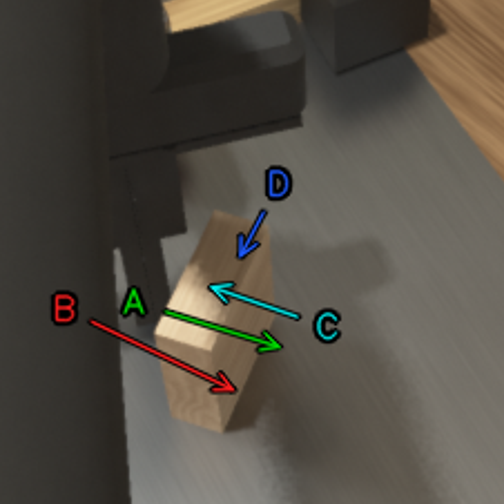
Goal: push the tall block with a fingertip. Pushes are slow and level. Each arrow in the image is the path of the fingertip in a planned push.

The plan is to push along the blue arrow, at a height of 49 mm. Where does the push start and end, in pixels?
From (263, 212) to (240, 255)

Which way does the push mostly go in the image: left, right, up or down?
down

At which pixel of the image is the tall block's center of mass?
(218, 323)

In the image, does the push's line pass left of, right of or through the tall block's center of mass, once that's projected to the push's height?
Through it

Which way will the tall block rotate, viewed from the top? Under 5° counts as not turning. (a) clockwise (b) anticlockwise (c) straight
c
